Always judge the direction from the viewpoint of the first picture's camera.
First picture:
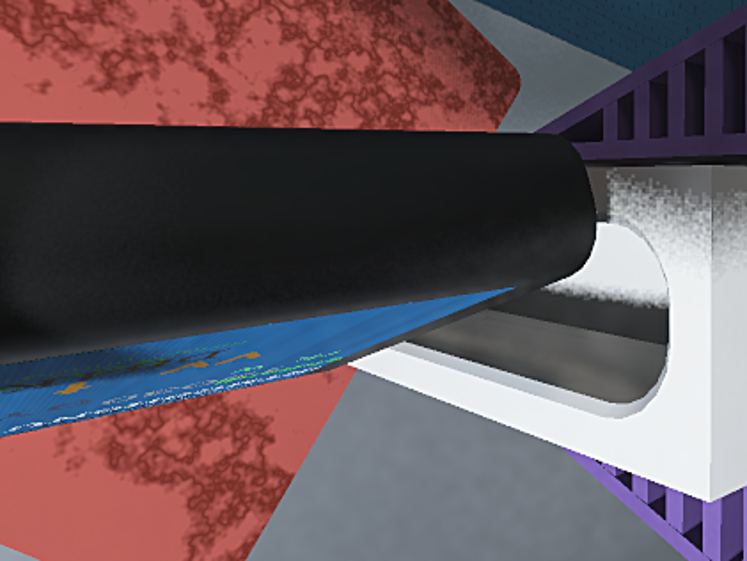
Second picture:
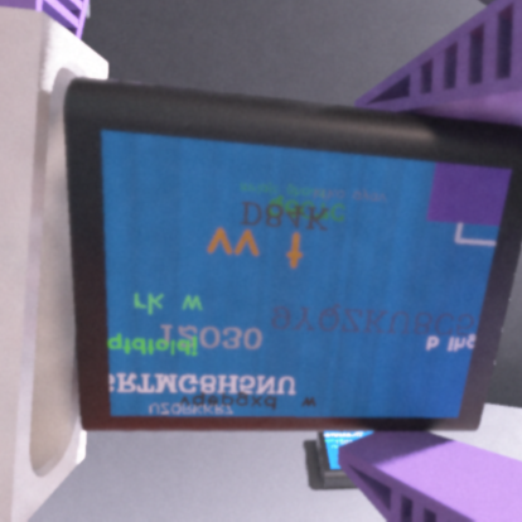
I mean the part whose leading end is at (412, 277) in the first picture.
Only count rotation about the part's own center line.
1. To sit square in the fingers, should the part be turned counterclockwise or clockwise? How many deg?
Clockwise, 19 degrees
